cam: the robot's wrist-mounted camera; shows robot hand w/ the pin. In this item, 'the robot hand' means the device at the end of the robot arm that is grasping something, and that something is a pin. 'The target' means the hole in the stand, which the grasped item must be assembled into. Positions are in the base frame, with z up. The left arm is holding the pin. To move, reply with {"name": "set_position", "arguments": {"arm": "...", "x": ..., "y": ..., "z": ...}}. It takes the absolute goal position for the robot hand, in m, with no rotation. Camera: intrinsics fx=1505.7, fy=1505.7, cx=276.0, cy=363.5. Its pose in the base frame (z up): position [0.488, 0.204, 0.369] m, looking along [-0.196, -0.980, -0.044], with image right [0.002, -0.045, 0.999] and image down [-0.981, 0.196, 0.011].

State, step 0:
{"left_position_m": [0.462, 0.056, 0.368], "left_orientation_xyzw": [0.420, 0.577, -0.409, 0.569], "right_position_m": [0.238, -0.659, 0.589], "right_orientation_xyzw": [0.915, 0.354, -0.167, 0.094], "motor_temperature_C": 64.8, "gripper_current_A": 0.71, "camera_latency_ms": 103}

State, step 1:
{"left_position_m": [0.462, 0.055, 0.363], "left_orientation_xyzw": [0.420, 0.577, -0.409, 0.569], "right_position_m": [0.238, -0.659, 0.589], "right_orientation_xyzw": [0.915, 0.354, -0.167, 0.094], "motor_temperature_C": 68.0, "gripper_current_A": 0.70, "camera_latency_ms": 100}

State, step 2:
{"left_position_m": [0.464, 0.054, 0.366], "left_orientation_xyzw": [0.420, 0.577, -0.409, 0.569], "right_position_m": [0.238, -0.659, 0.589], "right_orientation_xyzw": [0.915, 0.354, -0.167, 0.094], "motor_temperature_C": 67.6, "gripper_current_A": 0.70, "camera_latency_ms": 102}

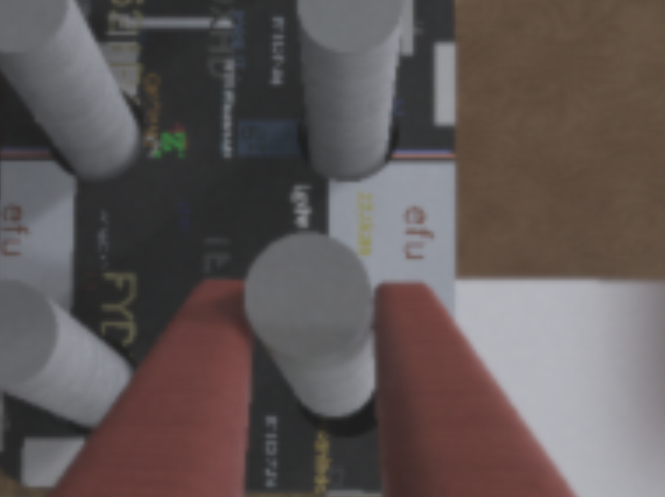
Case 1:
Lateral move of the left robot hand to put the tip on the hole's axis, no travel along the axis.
{"name": "set_position", "arguments": {"arm": "left", "x": 0.463, "y": 0.054, "z": 0.368}}
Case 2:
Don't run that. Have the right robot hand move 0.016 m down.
{"name": "set_position", "arguments": {"arm": "right", "x": 0.238, "y": -0.659, "z": 0.573}}
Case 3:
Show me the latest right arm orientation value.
[0.915, 0.354, -0.167, 0.094]
